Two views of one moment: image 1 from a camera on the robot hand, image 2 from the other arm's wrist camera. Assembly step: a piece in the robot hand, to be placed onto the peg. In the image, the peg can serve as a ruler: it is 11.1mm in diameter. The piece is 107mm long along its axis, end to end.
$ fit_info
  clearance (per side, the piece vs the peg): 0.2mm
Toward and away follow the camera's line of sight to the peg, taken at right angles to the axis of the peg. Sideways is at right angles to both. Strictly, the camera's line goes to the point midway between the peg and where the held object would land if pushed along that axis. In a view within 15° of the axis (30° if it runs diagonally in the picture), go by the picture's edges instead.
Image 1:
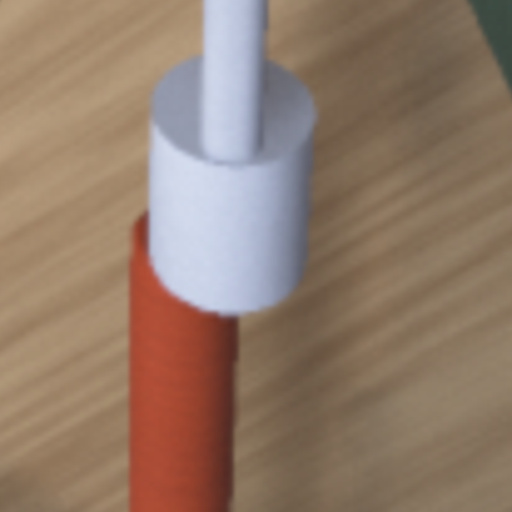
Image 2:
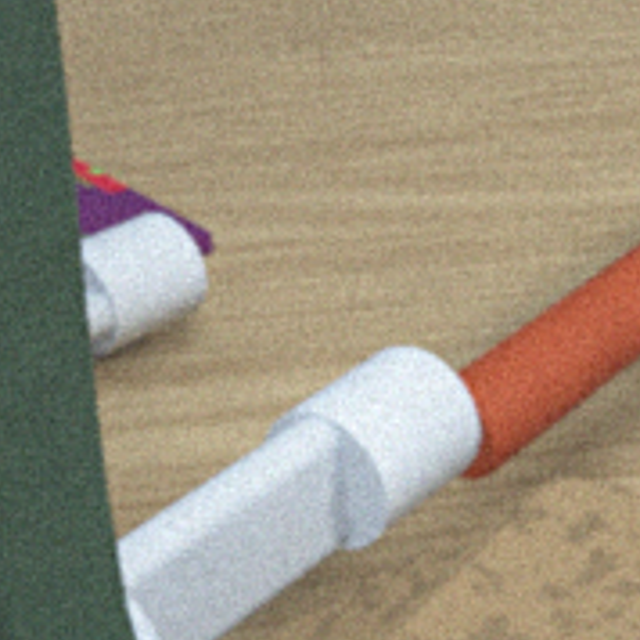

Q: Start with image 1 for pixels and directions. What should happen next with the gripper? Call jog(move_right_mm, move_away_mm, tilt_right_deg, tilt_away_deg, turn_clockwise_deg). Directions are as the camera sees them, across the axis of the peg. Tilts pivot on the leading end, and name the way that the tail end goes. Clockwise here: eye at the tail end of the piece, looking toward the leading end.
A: jog(-4.2, 2.0, 0, 0, 0)
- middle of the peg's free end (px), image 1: (186, 233)
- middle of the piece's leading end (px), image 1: (228, 250)
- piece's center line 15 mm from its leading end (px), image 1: (232, 124)
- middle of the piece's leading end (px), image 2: (421, 412)
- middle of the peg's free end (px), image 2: (455, 436)
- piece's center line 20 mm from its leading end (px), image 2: (306, 494)
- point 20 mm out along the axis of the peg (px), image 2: (342, 520)
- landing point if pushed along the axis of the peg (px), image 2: (421, 412)
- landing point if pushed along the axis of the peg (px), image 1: (228, 251)
